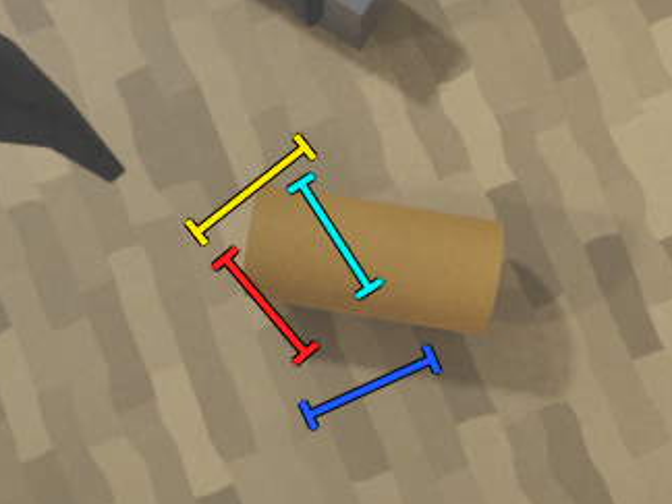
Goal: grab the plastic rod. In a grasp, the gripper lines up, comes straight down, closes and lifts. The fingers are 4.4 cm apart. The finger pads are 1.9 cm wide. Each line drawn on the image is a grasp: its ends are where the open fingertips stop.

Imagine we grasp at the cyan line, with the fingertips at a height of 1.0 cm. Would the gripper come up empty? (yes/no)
yes
